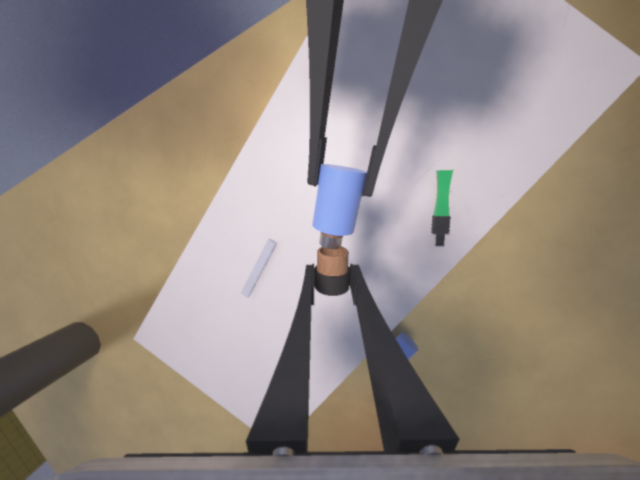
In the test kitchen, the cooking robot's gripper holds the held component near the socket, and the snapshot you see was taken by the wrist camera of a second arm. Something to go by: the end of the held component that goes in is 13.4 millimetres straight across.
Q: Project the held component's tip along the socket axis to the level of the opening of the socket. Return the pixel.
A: (329, 249)
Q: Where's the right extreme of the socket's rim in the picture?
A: (346, 250)
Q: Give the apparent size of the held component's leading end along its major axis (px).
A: 22 px
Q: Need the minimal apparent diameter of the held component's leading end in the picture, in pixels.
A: 8 px
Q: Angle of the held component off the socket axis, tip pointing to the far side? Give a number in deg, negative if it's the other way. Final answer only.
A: 1
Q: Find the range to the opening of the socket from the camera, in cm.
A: 14.5 cm
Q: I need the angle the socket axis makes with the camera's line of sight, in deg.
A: 67 deg
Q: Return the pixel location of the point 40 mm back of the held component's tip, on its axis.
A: (342, 175)
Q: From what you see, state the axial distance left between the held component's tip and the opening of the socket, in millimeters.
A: 2.9 mm
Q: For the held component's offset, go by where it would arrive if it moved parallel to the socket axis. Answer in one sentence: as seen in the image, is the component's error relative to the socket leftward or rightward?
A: Its error is leftward.
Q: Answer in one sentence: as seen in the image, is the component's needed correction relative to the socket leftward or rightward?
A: Its needed correction is rightward.
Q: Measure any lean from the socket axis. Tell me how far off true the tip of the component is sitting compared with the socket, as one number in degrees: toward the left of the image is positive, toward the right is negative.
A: 9°
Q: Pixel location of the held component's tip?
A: (329, 244)
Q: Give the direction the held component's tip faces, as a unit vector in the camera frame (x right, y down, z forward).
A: [-0.16, 0.92, 0.37]
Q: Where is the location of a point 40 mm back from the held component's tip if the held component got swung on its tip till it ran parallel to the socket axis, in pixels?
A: (331, 174)
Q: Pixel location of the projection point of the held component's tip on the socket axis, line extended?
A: (333, 245)
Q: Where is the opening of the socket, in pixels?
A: (332, 250)
